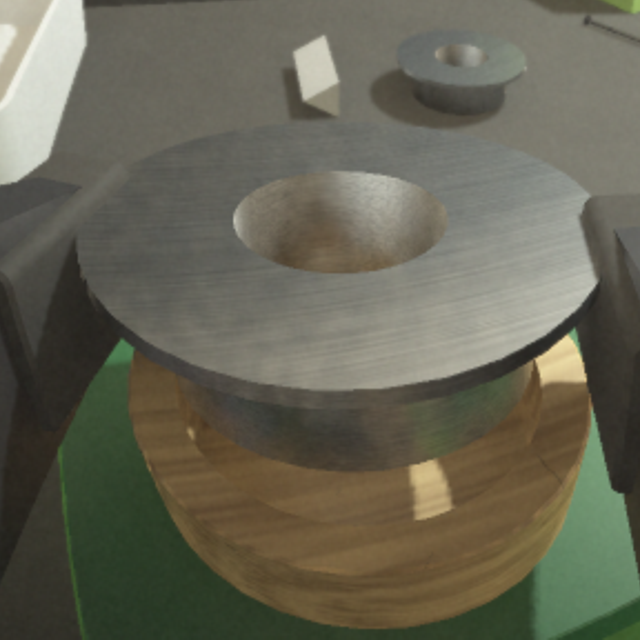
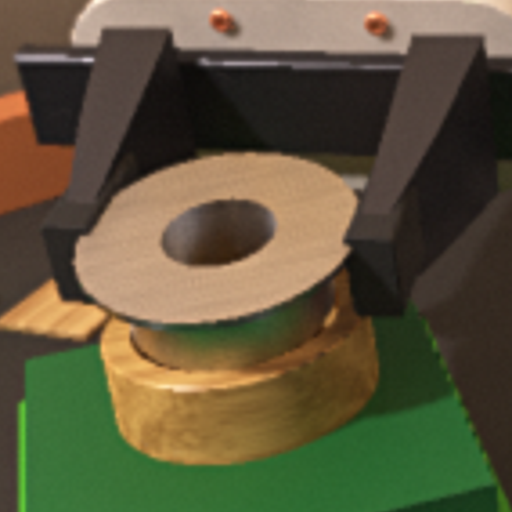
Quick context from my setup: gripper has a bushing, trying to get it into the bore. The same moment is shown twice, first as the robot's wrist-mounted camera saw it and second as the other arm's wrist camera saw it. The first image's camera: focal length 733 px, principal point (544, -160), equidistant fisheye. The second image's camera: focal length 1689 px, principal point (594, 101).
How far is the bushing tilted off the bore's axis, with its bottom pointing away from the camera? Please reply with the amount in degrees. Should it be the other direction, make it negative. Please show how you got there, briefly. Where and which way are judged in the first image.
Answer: If it were straight, the bushing would be seen about 41° from end-on
It's seen about 51° from end-on
Its top leans 51 - 41 = 10° away from the camera, so its bottom points towards the camera
So: -10
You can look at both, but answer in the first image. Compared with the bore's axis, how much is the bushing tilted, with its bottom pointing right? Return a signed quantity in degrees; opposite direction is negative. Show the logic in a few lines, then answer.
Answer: Bottom at (351, 345)
10 mm back along its center line: (344, 273)
If it were straight, that would be at (347, 282)
The difference has a component of 2.8 px left
At about 9.78 px/mm, that's 2.8 / 9.78 = 0.3 mm
Its top leans asin(0.3 / 10) = 2° that way, so its bottom points right
So: 2
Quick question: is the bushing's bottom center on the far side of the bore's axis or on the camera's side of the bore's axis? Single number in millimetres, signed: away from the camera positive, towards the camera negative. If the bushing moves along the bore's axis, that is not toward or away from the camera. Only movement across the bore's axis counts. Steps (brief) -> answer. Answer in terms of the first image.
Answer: The first image: bottom at (351, 345), bore at (357, 374)
The second image: bottom at (233, 304), bore at (235, 316)
Let g be the gap along the axis, d the offset away from the first image's camera, and s the offset to the right in the first image
s ≈ -0.4 mm
In the first image it looks 3.4 mm out along the axis: 0.63 g + 0.78 d = 3.4
In the second image it looks 2.3 mm out along the axis: 0.89 g - 0.45 d + 0.11 s = 2.3
Solving: g = 3.4 mm, d = 1.6 mm
So: 1.6
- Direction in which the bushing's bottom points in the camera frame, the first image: [-0.03, 1.00, -0.01]
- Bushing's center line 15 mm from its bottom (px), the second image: (220, 240)
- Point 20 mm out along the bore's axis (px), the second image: (218, 223)
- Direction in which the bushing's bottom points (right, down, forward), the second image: [0.05, 0.85, 0.53]
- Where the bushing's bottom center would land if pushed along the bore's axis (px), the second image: (236, 320)
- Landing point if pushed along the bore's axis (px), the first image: (352, 364)
